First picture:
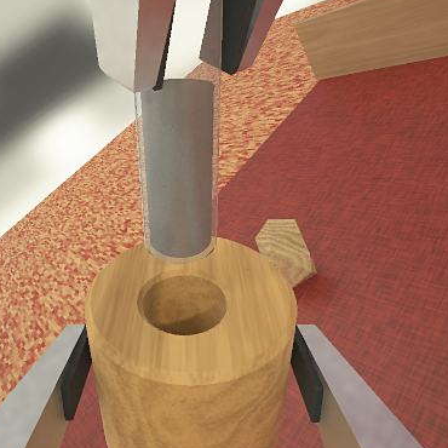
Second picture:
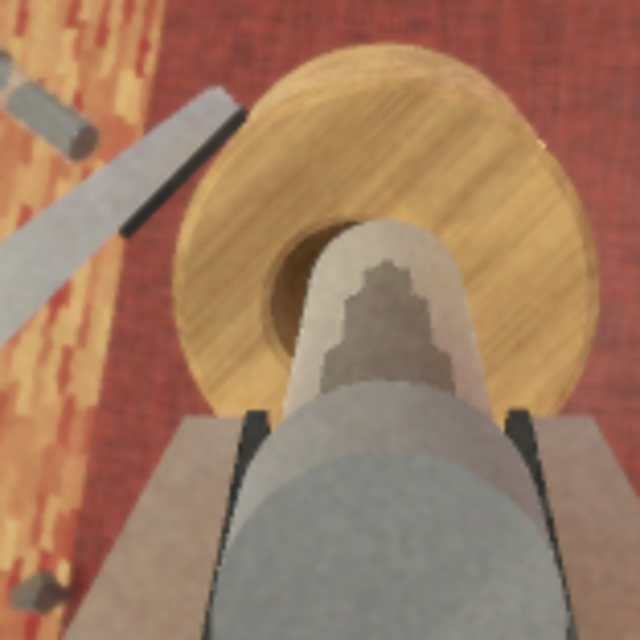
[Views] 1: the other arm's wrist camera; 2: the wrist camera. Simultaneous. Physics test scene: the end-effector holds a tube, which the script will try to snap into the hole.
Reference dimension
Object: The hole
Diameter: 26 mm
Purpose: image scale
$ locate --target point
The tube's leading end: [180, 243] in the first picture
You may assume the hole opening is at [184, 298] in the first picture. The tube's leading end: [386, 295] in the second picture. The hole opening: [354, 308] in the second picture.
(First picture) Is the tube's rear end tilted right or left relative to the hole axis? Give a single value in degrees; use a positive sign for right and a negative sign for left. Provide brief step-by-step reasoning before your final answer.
Leading end at [180, 243]
50 mm back along its center line: [176, 75]
If it were straight, that would be at [176, 75]
The difference has a component of 0.2 px left
At about 4.01 px/mm, that's 0.2 / 4.01 = 0.0 mm
Its rear end leans asin(0.0 / 50) = 0° that way
Answer: 0

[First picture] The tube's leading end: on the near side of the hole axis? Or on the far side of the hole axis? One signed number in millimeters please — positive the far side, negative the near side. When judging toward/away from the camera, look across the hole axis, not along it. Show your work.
The first picture: leading end at [180, 243], hole at [184, 298]
The second picture: leading end at [386, 295], hole at [354, 308]
Let g be the gap along the axis, d the offset away from the first picture's camera, and s the offset to the right in the first picture
s ≈ -0.8 mm
In the first picture it looks 16.2 mm out along the axis: 0.74 g + 0.67 d = 16.2
In the second picture it looks -2.2 mm out along the axis: 0.29 g - 0.74 d + 0.61 s = -2.2
Solving: g = 14.6 mm, d = 8.0 mm
Answer: 8.0
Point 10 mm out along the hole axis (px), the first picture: [184, 272]
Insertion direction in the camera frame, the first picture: [0.02, 0.90, 0.44]
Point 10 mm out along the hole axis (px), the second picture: [353, 328]
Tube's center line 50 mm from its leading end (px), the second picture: [387, 433]
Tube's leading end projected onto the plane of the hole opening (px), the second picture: [386, 267]
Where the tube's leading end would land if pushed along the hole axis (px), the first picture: [181, 281]

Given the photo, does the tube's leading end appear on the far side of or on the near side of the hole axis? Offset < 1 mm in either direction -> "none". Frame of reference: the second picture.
Near side
